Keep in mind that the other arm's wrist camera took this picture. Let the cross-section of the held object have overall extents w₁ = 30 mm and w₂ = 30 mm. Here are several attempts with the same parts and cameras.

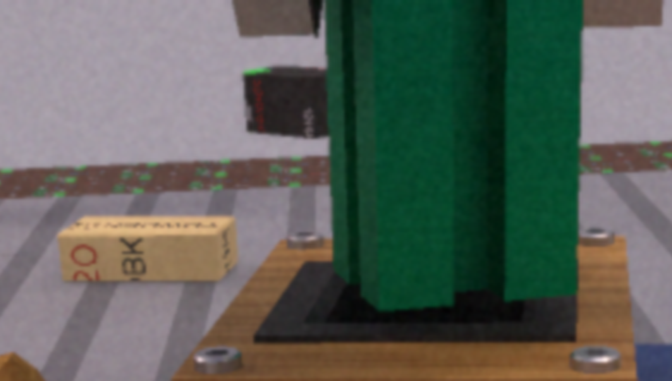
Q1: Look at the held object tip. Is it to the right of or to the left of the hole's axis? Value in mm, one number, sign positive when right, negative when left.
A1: +3.5
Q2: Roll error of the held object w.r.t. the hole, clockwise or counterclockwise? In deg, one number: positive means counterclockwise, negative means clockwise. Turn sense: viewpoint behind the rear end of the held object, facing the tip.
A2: +21
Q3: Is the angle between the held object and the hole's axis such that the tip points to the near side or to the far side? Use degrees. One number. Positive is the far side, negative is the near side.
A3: -1
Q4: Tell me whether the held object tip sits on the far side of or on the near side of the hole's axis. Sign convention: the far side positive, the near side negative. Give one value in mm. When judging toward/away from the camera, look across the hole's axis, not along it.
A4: -6.1
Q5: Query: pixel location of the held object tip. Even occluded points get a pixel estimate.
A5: (450, 281)

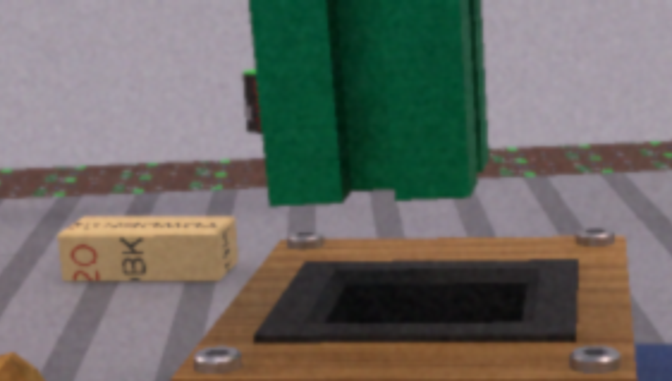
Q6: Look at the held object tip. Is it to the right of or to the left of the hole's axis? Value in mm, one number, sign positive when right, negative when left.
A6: -6.3
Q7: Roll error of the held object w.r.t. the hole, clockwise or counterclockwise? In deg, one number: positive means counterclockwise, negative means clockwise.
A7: -2
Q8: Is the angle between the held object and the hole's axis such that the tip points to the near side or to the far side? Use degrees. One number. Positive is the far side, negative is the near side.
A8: 0
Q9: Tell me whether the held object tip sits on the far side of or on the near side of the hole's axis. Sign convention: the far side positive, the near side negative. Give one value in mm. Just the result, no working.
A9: +2.8
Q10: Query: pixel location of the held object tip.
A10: (383, 182)

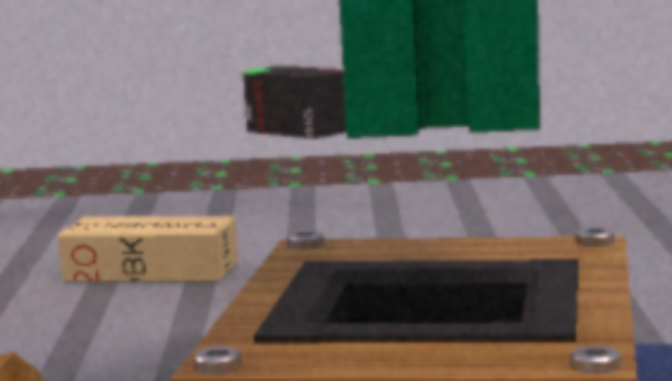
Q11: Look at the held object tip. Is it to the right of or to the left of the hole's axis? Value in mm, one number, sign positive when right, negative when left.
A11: +3.5
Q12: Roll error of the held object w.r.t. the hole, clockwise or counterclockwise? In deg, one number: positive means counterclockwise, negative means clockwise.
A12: +3
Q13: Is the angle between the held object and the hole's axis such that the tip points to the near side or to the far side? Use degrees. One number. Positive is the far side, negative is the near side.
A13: -2
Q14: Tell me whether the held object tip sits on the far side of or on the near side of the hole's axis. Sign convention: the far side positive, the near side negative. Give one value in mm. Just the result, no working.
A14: +20.5
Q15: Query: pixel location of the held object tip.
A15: (446, 122)

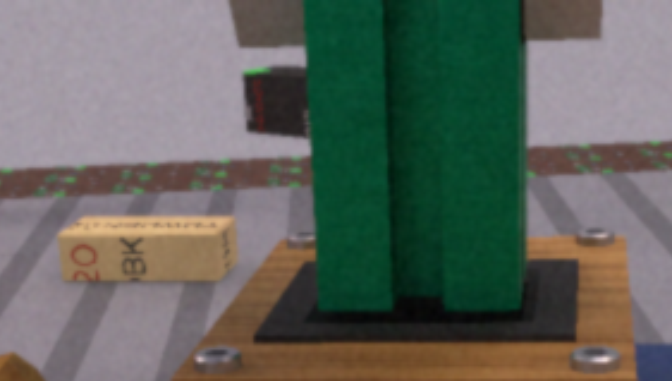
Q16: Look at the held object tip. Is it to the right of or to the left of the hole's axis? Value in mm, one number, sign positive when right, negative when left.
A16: 0.0
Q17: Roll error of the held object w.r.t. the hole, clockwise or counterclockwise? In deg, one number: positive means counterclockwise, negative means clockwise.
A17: 0
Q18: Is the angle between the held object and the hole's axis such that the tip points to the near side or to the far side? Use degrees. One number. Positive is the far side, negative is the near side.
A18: 0
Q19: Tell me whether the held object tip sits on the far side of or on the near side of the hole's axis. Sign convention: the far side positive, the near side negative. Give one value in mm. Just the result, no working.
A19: 0.0
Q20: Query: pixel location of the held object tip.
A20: (427, 285)

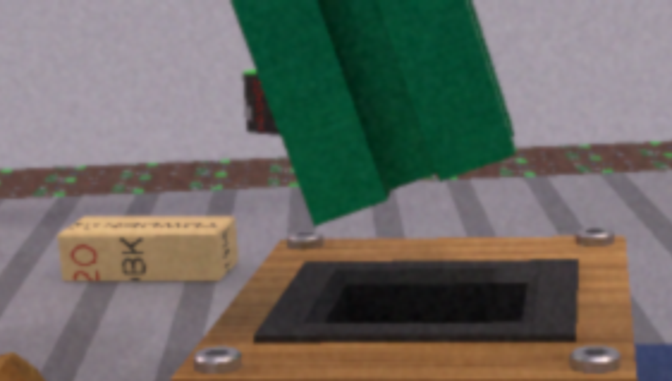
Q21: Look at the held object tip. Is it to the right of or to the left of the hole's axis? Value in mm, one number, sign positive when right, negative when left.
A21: -1.0
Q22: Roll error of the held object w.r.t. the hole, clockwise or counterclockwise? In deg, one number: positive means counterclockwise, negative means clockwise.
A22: +3
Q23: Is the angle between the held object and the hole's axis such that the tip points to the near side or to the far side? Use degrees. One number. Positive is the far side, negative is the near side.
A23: -2
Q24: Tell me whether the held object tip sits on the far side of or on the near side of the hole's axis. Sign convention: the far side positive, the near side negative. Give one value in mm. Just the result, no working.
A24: -7.1
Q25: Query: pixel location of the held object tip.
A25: (418, 174)

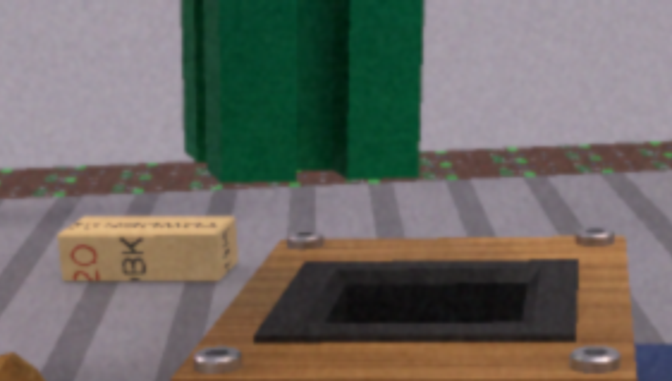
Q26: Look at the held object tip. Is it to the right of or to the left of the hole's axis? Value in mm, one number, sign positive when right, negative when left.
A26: -19.5
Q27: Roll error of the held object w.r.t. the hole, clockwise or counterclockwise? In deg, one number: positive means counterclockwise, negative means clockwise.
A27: +23
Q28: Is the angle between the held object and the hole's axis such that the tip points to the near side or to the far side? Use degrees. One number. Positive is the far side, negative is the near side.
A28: -1
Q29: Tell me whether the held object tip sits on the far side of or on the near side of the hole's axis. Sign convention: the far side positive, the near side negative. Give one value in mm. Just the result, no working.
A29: +4.2
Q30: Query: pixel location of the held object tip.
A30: (297, 164)
